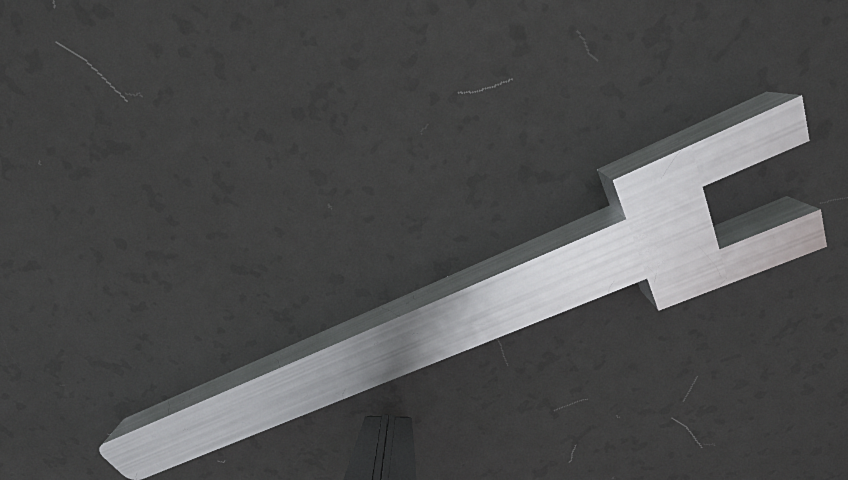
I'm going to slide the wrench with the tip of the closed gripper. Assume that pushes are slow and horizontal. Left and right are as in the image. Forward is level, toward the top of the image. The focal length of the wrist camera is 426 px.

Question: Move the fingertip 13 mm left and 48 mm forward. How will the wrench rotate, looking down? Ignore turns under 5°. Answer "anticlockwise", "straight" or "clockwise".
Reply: clockwise
